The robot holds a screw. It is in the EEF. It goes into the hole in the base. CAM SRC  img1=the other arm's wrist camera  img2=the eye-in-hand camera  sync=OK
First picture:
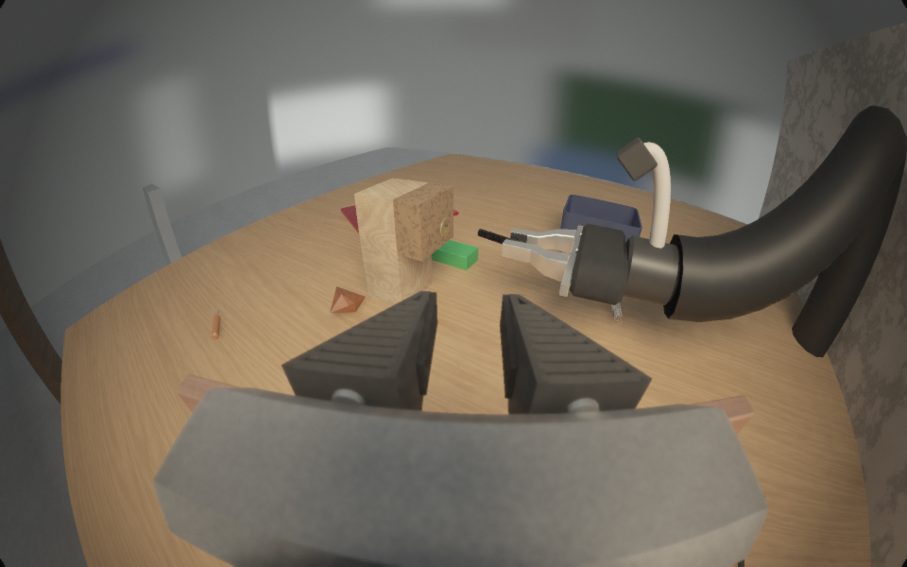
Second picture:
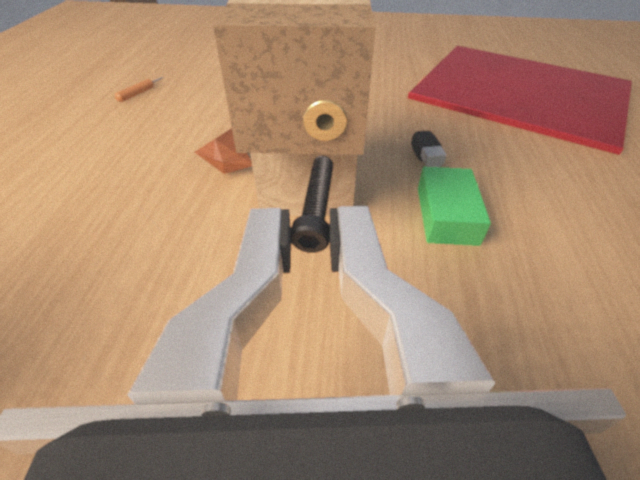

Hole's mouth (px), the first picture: [445, 227]
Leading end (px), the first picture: [479, 232]
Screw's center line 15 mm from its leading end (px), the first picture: [493, 236]
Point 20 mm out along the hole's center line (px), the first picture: [464, 231]
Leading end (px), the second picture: [323, 163]
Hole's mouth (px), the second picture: [325, 122]
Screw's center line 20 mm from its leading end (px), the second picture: [316, 201]
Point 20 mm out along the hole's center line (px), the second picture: [324, 147]
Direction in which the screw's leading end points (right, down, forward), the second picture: [0.12, -0.76, 0.64]
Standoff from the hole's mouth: 36.0 mm
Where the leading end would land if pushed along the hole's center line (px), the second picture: [324, 115]
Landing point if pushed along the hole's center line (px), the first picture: [445, 225]

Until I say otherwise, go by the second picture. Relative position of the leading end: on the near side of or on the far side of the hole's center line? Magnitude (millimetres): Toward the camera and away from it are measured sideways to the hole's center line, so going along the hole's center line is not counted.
3.2 mm to the near side

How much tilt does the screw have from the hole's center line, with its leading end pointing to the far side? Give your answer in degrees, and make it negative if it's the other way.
-3.2

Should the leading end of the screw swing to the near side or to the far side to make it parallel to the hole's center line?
Far side

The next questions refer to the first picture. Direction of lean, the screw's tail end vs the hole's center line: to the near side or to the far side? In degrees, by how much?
3.8° to the near side

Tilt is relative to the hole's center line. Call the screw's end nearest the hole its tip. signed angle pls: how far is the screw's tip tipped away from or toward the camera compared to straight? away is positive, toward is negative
+3.8°
